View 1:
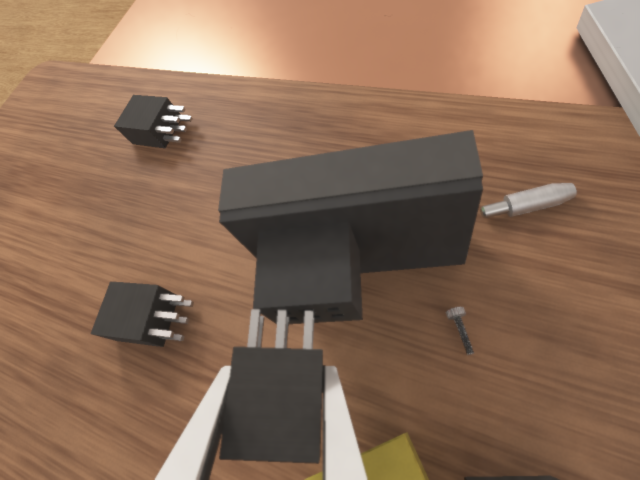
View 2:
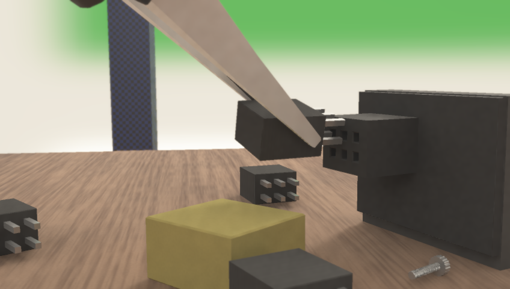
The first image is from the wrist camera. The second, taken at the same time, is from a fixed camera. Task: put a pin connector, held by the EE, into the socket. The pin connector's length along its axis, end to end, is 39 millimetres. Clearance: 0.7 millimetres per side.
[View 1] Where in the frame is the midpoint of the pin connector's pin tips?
(283, 314)
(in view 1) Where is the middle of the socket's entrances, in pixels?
(310, 314)
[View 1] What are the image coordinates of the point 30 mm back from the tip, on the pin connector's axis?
(275, 421)
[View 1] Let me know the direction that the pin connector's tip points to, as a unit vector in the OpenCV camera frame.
[0.03, -0.91, 0.42]
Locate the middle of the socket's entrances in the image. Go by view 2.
(343, 145)
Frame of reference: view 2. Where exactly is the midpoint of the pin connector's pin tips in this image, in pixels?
(331, 125)
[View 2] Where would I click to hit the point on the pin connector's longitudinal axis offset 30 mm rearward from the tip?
(268, 128)
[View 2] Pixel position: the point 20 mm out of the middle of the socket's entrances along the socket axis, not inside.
(302, 148)
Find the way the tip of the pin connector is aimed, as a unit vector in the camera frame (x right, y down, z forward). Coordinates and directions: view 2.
[0.90, -0.06, 0.42]
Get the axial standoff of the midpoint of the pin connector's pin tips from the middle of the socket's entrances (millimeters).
1.6 mm
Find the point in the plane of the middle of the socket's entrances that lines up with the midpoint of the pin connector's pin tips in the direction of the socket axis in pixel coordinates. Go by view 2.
(334, 125)
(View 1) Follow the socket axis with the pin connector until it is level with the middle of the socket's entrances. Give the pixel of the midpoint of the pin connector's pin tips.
(284, 309)
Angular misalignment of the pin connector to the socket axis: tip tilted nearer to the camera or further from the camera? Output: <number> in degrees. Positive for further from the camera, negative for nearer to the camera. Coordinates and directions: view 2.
-2.1
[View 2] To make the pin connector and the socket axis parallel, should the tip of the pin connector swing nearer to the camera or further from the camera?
further
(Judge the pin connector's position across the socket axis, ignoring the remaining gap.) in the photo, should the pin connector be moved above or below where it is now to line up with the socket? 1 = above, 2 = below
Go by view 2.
2
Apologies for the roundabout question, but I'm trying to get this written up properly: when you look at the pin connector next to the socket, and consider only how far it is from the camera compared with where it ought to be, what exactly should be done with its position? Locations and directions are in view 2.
Move it closer to the camera
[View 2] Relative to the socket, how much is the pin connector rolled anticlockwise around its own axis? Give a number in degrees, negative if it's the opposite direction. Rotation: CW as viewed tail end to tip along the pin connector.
-13.2
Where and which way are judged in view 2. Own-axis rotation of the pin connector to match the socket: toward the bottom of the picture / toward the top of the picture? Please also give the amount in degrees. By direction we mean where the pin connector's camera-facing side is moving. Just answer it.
up, 13.2°
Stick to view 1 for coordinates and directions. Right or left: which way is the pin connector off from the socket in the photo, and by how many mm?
Left, 8.5 mm
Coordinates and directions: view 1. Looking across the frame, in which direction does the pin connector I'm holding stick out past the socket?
To the left.
